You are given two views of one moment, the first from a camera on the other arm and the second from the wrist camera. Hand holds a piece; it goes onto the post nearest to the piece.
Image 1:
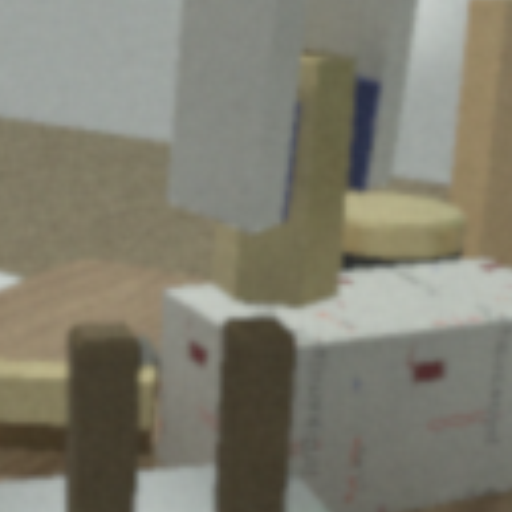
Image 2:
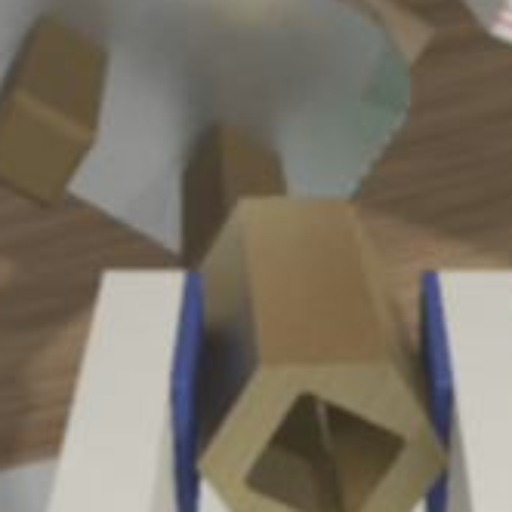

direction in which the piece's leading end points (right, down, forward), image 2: [-0.08, -0.42, 0.90]
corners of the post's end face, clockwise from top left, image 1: (228, 316), (275, 314), (292, 329), (243, 332)
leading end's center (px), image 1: (274, 291)
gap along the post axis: 5.2 mm
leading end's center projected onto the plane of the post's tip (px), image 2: (289, 261)
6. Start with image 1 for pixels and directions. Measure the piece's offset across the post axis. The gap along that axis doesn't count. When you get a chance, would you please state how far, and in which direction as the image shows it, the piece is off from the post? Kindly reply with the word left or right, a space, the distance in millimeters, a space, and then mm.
right 2.7 mm
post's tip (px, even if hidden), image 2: (240, 273)
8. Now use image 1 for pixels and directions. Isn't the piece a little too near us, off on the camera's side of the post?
No
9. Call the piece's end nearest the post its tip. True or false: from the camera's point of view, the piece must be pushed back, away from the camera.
False
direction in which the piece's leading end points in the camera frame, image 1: [-0.05, 0.96, 0.27]
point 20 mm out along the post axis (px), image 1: (265, 228)
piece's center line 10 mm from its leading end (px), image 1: (277, 245)
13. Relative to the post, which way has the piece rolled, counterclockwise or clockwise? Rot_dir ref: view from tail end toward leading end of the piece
counterclockwise
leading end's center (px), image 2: (291, 276)
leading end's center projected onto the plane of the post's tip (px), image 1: (273, 314)
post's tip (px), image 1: (260, 323)
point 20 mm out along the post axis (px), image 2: (246, 335)
